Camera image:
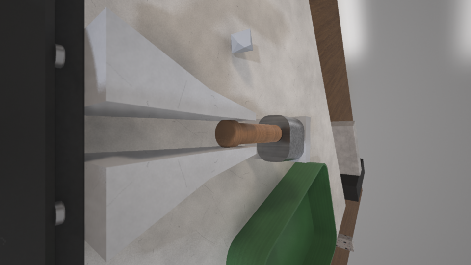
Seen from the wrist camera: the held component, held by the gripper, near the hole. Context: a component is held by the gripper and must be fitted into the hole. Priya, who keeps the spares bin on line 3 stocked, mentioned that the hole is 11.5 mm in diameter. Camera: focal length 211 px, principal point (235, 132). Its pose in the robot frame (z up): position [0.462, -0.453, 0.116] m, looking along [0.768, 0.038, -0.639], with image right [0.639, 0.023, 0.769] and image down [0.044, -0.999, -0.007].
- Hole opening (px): (275, 133)
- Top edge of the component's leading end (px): (274, 124)
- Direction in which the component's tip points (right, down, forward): [0.64, 0.00, 0.77]
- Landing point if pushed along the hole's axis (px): (279, 133)
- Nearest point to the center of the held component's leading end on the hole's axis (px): (269, 133)
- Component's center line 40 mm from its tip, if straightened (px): (234, 130)

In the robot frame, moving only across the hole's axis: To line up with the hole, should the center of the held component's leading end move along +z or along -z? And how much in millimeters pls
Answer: -z, 3.3 mm

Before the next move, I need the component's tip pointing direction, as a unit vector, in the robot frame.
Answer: [1.00, 0.04, 0.00]

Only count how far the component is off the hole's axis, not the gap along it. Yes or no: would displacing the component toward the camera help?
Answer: No

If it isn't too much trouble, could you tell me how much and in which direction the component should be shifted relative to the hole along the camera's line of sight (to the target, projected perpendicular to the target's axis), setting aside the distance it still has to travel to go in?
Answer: 3.3 mm away from the camera

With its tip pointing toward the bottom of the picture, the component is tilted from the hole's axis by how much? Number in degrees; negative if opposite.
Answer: -2

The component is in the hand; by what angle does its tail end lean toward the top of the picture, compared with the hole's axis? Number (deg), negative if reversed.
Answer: -2

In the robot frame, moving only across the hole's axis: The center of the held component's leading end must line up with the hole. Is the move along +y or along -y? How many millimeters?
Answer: 0.0 mm
